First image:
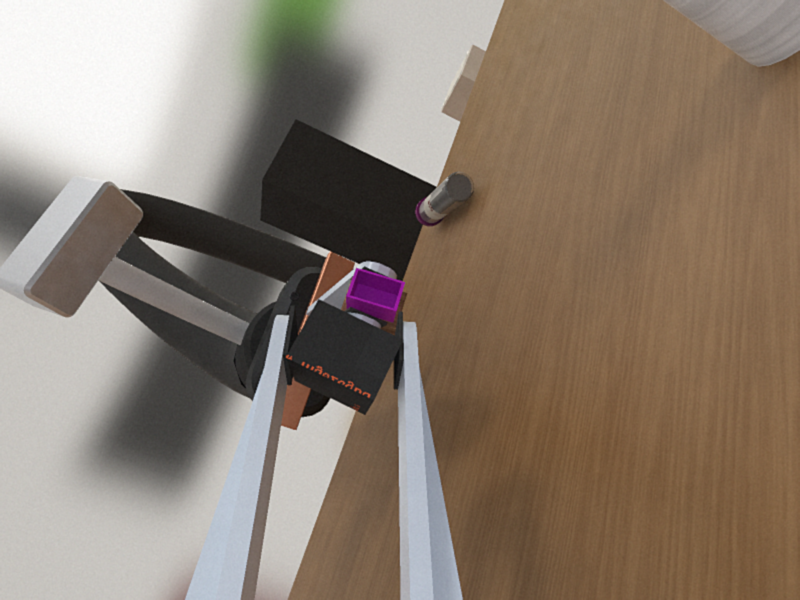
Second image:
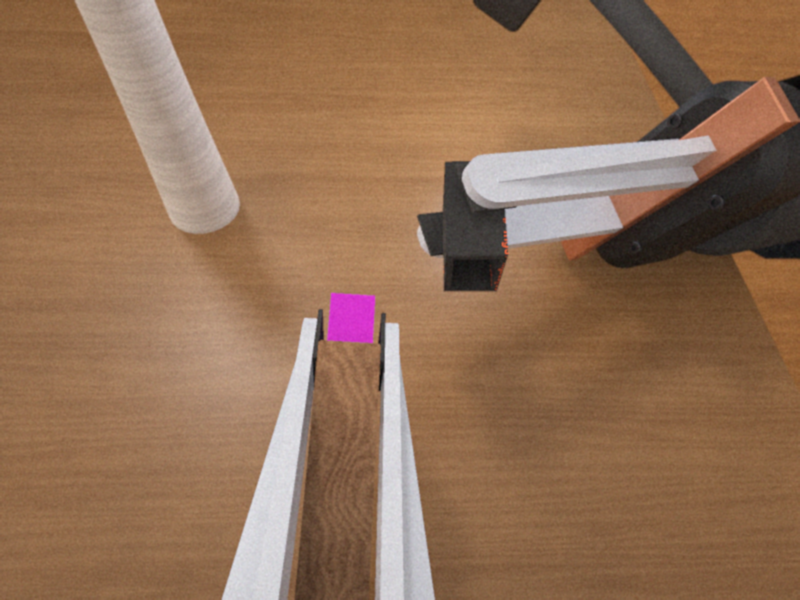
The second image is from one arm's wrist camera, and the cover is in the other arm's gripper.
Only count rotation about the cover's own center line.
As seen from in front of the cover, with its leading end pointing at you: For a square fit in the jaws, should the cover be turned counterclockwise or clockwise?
clockwise
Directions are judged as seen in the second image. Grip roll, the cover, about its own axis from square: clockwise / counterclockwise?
counterclockwise
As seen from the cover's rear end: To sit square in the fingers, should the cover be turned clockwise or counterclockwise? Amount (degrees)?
counterclockwise, 23°
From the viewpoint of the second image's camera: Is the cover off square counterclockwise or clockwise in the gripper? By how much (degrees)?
counterclockwise, 23°
